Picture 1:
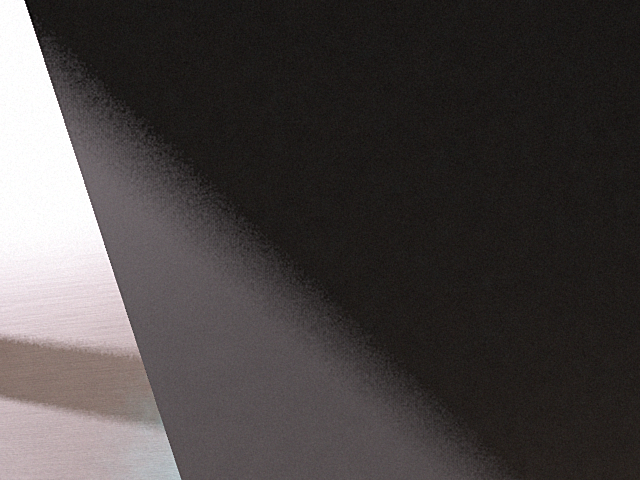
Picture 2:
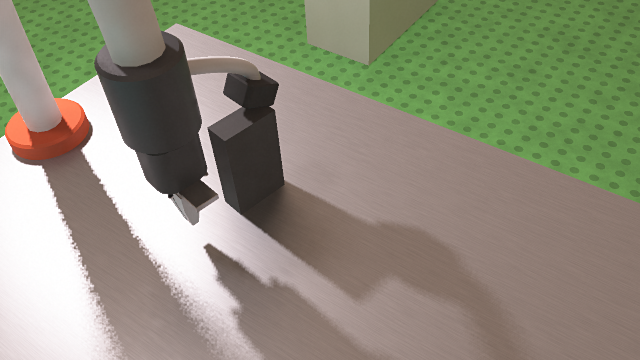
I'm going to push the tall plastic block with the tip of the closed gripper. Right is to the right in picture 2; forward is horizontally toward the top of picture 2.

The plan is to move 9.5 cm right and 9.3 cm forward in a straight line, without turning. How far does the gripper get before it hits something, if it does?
About 2.2 cm
